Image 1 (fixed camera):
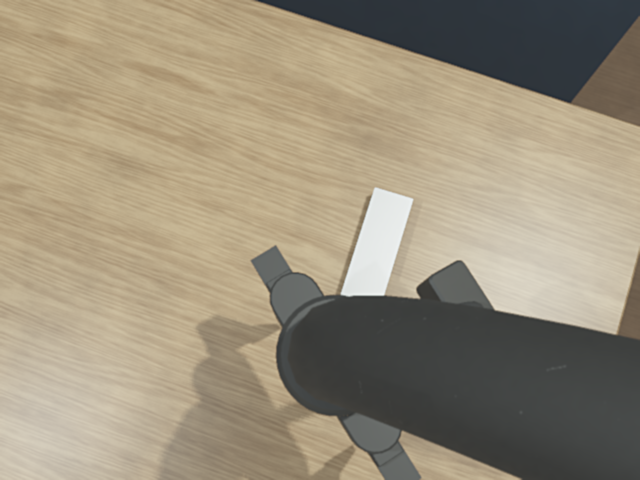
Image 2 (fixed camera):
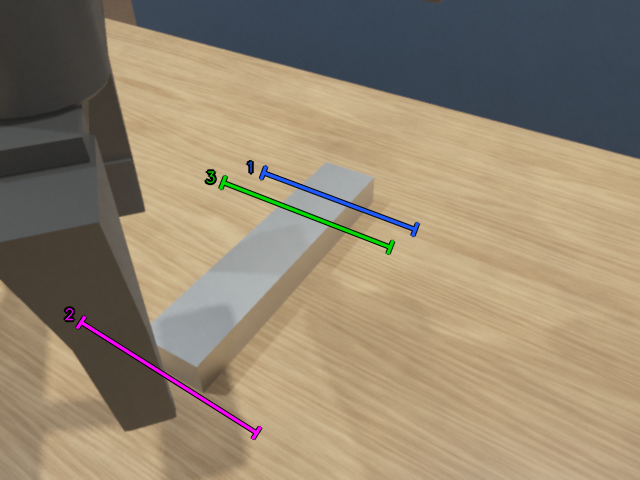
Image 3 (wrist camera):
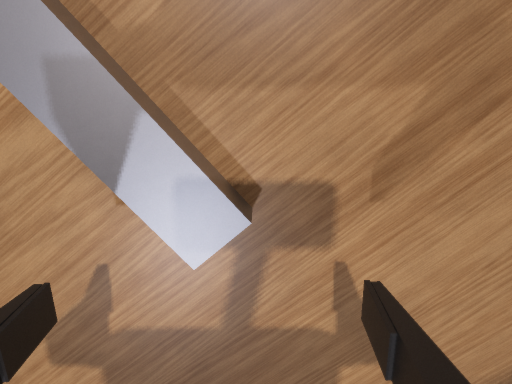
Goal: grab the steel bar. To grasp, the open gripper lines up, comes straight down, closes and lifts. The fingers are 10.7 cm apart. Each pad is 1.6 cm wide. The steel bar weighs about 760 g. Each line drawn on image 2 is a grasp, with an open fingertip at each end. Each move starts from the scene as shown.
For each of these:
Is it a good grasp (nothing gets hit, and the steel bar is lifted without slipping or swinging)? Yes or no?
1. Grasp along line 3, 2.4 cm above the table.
No
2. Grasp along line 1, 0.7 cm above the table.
No
